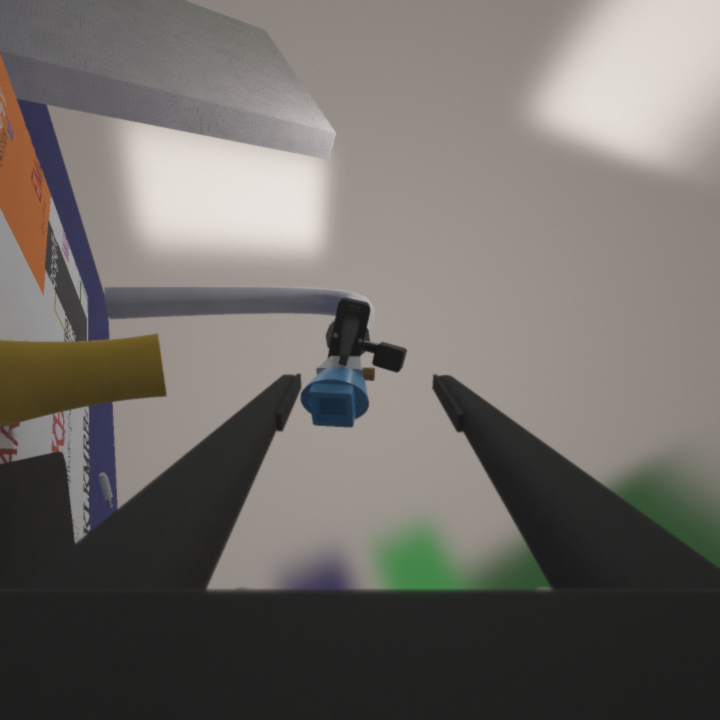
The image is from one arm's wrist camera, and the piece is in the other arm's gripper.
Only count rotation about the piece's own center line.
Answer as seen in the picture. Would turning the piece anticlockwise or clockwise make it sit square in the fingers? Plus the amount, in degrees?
13 degrees clockwise
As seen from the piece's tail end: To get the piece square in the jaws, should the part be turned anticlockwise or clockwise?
Anticlockwise
